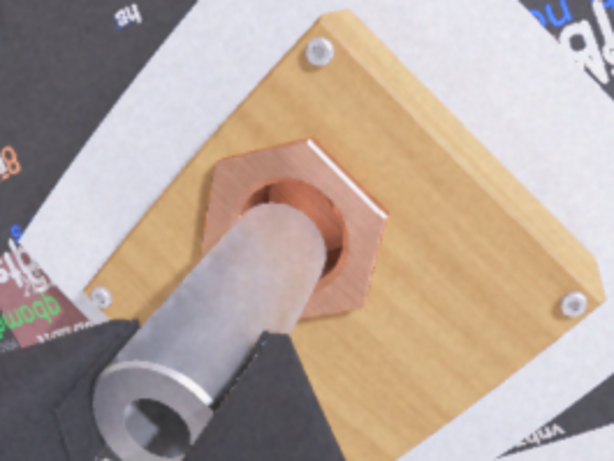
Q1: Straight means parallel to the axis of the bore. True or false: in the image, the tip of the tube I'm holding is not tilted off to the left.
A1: False
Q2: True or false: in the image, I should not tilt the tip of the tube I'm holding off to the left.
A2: True
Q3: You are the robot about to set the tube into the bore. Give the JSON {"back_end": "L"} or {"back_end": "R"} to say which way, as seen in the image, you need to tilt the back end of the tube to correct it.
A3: {"back_end": "L"}
